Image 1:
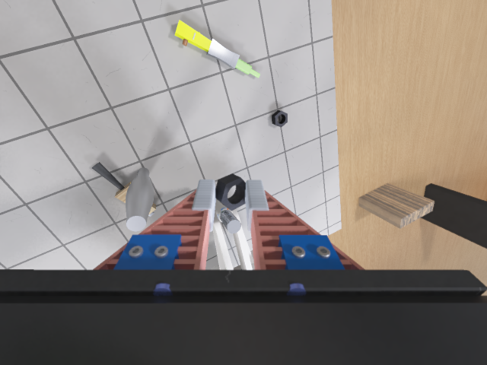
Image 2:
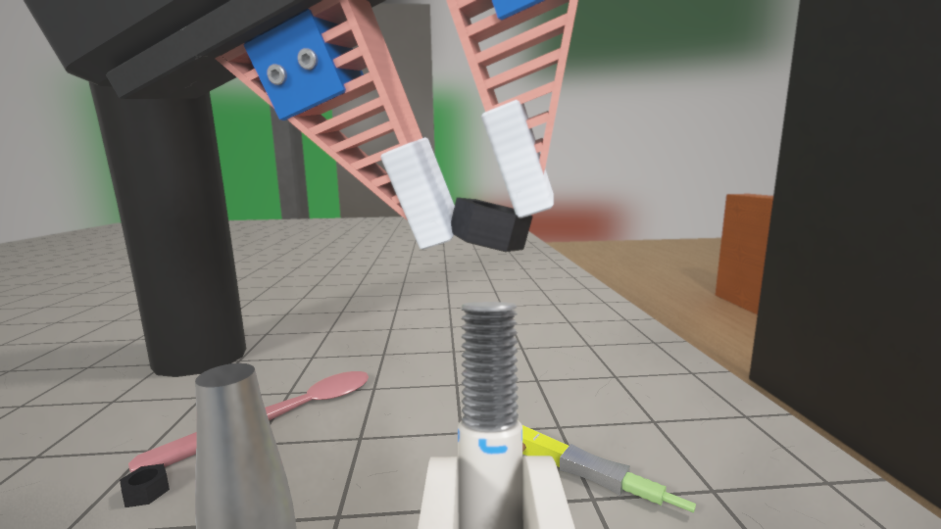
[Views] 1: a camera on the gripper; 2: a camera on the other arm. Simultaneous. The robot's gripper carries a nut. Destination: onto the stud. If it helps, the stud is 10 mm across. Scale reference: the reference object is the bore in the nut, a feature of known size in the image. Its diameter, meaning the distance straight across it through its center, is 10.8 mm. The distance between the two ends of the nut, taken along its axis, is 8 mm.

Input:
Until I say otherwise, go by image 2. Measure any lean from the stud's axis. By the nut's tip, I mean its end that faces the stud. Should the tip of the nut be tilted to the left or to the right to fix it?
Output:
The tip should be tilted to the right.
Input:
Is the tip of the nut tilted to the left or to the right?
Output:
The tip is tilted to the left.
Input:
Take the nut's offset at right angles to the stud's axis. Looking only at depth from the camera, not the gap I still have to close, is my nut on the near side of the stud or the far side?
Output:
It's on the far side.
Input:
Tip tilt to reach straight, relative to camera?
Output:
13° toward the camera.
